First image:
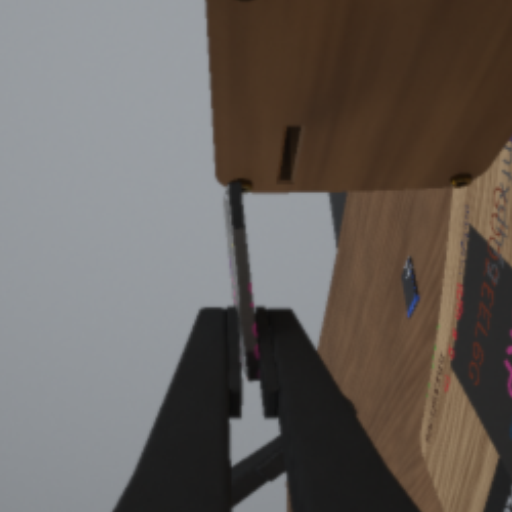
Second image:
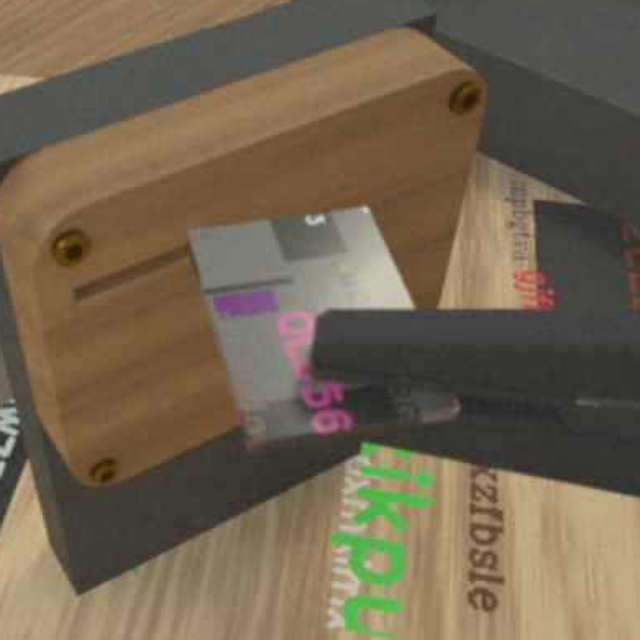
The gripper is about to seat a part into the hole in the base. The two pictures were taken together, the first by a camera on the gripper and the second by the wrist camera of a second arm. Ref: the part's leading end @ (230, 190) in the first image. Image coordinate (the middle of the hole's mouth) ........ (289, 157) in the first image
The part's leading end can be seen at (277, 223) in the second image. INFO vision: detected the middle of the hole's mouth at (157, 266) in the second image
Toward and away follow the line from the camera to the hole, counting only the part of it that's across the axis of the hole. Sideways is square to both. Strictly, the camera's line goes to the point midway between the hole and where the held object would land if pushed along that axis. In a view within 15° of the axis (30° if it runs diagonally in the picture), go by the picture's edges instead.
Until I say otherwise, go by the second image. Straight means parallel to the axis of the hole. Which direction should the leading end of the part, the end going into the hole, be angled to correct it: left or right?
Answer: left
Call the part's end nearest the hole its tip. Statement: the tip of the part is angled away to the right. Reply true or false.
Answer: true
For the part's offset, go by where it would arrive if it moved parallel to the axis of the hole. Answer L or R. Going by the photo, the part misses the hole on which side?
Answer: R
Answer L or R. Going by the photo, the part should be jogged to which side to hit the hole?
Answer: L
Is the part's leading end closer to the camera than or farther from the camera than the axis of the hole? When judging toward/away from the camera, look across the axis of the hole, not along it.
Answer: Closer
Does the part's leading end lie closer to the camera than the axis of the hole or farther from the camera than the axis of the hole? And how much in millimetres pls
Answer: 4.5 mm closer
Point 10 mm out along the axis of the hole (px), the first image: (291, 203)
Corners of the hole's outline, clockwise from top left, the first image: (287, 127), (301, 127), (291, 182), (279, 182)
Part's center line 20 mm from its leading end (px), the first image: (242, 303)
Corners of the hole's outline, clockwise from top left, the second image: (77, 290), (232, 229), (232, 243), (79, 305)
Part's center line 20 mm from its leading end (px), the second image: (323, 345)
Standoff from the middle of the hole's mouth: 12.2 mm
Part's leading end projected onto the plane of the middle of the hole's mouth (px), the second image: (227, 173)
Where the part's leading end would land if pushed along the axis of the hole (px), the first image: (231, 130)
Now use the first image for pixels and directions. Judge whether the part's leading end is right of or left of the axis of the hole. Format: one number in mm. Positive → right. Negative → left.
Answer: -11.2
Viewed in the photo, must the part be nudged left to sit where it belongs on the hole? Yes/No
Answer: No
